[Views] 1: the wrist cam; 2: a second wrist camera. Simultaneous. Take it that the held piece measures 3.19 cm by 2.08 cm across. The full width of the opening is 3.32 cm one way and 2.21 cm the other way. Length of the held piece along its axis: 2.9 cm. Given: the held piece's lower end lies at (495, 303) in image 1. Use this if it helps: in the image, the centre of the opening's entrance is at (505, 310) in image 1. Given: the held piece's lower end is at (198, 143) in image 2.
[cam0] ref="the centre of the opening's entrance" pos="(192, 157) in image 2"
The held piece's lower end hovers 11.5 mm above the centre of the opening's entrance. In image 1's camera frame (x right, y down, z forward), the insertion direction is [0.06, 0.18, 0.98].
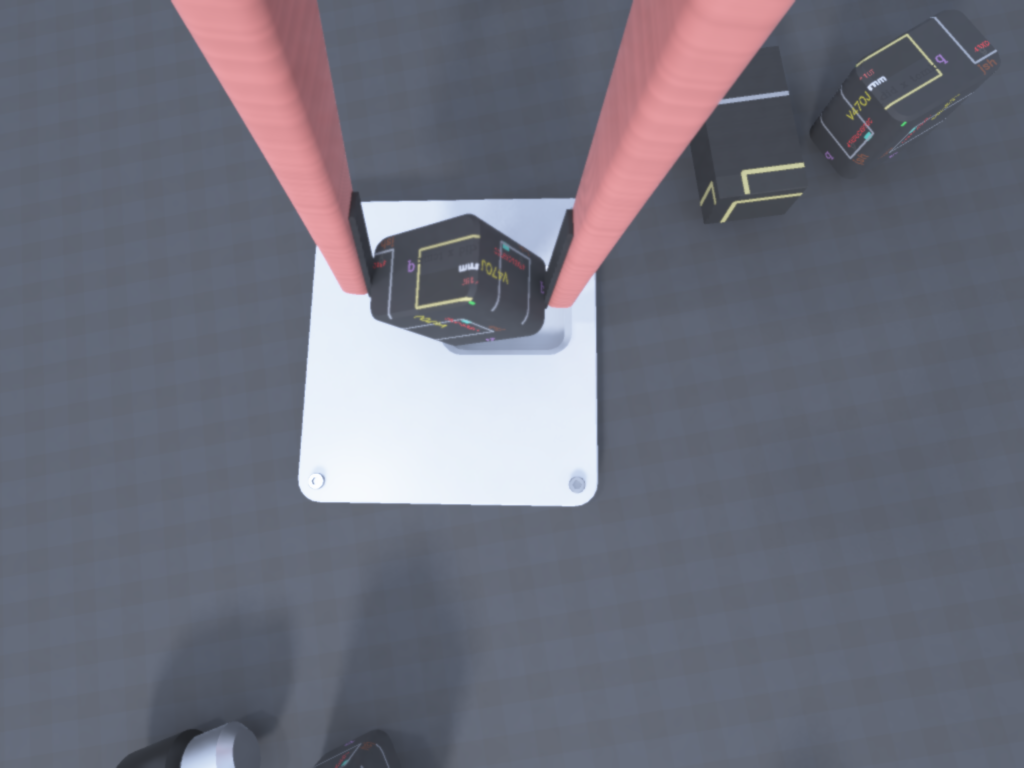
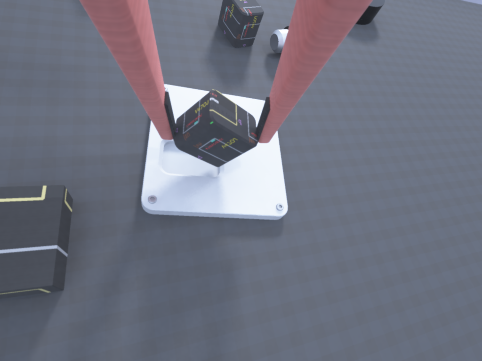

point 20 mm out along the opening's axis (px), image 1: (499, 286)
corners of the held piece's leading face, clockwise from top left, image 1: (452, 278), (545, 258), (543, 331), (449, 344)
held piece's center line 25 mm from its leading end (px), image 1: (431, 273)
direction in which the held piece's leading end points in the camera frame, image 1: [0.56, 0.16, 0.81]
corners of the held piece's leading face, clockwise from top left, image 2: (177, 117), (219, 140), (219, 167), (174, 147)
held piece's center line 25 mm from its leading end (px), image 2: (230, 122)
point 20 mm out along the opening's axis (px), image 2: (197, 136)
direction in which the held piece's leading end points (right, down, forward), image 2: [-0.72, 0.34, 0.61]
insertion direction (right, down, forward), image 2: [-0.27, 0.45, 0.85]
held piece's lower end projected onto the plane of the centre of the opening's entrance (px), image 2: (196, 154)
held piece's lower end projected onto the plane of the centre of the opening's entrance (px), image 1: (499, 316)
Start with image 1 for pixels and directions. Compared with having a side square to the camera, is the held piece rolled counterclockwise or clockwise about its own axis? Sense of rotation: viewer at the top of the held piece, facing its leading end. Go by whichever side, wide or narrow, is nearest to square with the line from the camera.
counterclockwise
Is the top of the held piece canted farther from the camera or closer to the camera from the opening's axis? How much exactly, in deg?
farther, 9°
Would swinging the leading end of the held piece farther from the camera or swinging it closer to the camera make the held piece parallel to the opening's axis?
farther
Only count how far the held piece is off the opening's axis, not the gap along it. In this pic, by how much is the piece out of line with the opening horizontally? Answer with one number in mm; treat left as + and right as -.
+2 mm
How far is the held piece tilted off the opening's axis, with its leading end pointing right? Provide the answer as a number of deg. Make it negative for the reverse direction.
29
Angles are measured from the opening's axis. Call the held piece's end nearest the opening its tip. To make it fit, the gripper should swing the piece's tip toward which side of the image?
Left
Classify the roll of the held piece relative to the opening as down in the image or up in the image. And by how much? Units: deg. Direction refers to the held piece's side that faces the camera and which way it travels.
down, 1°
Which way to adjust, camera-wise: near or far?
Far.
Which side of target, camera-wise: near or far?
Near.
